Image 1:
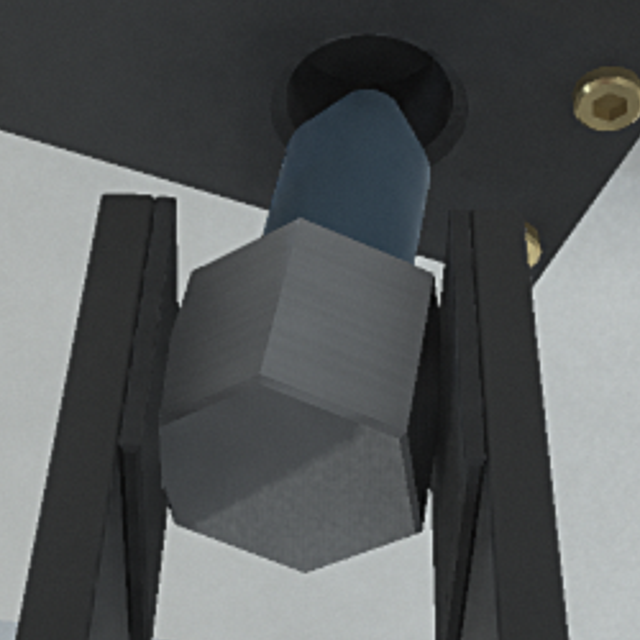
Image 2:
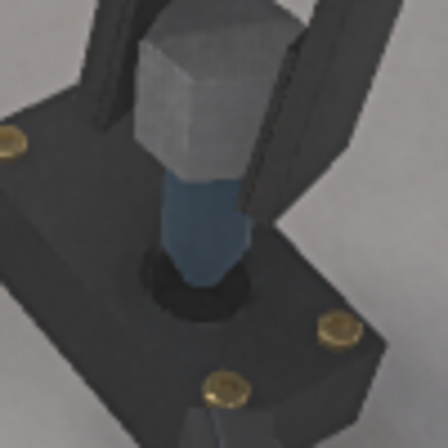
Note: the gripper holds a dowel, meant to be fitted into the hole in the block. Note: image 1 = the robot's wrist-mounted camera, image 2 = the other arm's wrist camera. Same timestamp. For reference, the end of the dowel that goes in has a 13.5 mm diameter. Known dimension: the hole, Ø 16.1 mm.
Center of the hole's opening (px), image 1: (369, 110)
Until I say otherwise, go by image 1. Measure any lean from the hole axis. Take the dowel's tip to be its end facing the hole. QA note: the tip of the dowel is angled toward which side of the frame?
Right
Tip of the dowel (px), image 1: (369, 114)
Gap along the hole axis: 0.6 mm
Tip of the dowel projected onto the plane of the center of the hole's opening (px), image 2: (201, 276)
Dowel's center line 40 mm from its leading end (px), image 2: (221, 66)
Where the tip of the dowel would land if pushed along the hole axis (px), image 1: (369, 110)
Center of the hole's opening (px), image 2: (200, 276)
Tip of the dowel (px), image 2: (201, 273)
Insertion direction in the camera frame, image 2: [0.00, 0.52, 0.85]
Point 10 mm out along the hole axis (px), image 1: (368, 183)
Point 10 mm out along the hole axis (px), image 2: (211, 234)
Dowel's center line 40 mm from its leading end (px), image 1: (297, 426)
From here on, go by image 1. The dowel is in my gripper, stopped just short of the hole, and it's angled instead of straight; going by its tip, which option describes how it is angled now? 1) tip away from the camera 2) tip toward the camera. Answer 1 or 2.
1
